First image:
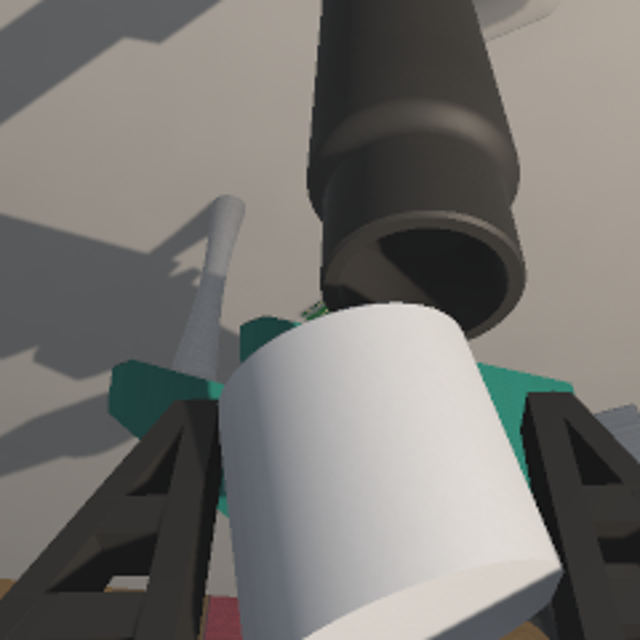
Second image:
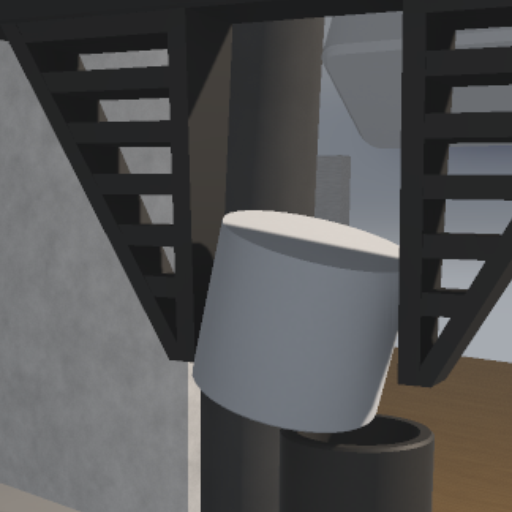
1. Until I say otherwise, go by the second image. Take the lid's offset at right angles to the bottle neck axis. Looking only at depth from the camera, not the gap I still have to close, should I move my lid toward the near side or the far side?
Toward the far side.

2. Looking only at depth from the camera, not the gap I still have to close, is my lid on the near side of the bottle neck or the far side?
It's on the near side.

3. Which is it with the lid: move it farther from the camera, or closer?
Move it farther from the camera, 3.2 mm.

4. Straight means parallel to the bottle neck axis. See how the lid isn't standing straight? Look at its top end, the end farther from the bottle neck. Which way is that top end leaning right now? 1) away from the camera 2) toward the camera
2

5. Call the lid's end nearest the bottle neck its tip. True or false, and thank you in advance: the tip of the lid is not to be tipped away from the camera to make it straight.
True

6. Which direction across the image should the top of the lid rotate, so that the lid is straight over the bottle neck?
Left

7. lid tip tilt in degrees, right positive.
-12

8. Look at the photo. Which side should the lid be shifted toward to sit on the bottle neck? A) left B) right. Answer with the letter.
B

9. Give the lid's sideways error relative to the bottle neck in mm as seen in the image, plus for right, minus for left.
-11.5 mm

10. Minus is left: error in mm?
-11.5 mm
